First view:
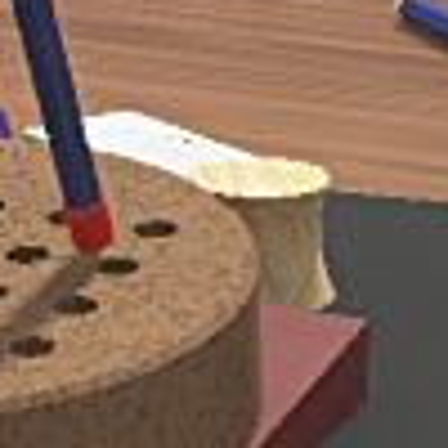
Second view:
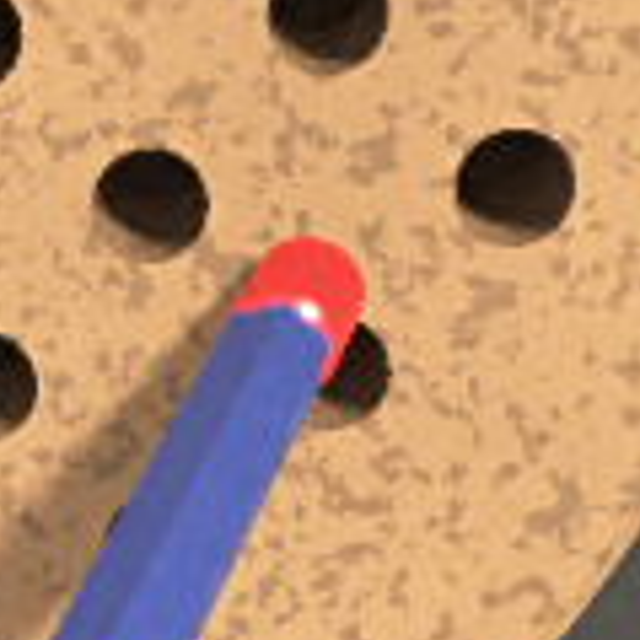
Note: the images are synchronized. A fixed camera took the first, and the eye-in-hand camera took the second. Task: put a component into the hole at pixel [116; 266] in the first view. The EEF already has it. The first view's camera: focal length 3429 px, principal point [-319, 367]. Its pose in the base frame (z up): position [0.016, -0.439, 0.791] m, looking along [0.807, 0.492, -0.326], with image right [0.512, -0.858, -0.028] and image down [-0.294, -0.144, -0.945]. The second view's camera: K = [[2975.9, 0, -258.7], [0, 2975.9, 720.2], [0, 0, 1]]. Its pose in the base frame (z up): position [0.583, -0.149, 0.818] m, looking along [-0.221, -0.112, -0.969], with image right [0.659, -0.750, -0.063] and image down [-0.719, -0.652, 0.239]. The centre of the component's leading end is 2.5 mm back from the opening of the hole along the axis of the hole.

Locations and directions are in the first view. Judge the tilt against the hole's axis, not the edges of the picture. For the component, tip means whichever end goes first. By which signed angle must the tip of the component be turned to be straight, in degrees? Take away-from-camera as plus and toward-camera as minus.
-18°
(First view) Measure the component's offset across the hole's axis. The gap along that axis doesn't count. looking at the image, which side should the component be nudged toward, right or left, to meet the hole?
right
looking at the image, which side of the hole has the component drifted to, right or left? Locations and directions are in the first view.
left
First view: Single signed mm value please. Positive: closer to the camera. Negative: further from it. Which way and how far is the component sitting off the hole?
-6
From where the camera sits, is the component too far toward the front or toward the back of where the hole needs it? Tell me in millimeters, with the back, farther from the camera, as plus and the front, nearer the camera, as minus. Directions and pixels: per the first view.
+6 mm
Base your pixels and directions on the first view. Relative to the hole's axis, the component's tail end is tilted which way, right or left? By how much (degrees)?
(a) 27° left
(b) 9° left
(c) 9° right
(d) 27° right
b
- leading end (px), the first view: [94, 242]
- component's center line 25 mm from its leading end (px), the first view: [68, 142]
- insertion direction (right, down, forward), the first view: [0.09, 0.90, 0.43]
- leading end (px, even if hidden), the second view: [311, 283]
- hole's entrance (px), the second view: [331, 373]
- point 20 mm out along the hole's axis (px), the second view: [342, 438]
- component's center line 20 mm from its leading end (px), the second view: [246, 409]
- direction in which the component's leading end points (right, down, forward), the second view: [0.37, -0.53, 0.76]
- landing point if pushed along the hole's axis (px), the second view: [310, 276]
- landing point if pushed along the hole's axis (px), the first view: [95, 254]
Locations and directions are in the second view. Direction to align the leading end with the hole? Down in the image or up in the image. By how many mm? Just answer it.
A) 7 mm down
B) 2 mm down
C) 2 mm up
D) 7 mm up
A
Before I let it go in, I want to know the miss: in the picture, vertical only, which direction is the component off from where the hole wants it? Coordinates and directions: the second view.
Up
